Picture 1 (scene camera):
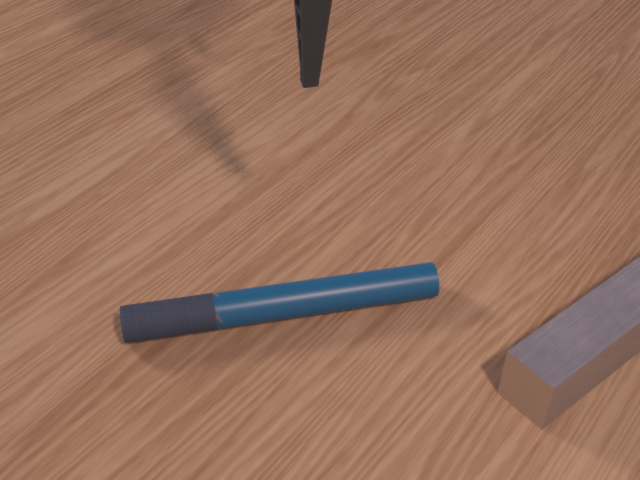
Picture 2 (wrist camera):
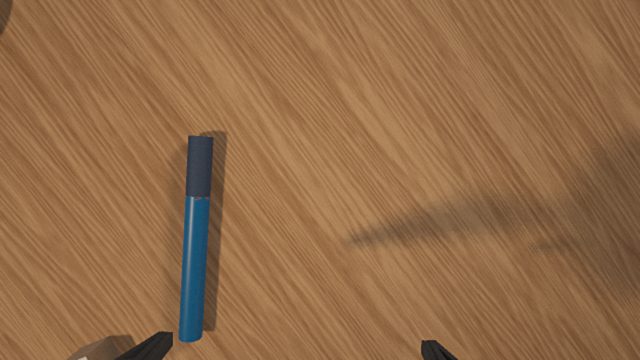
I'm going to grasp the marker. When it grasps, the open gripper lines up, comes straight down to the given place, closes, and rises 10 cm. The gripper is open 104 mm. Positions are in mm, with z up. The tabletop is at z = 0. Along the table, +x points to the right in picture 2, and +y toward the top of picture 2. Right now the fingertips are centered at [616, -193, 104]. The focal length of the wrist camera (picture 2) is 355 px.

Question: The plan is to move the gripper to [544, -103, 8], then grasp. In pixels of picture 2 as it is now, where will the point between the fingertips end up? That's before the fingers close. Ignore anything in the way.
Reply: [199, 136]

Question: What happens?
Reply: It's held firmly, and lifts cleanly.

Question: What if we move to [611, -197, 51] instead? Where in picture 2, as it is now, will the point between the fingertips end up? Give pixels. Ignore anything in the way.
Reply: [295, 300]

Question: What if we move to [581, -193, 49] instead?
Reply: [243, 291]

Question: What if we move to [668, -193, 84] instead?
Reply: [410, 320]

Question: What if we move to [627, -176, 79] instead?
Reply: [322, 282]

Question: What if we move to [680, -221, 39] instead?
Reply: [410, 330]

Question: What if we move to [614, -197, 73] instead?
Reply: [297, 317]

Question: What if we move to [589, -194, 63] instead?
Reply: [253, 304]
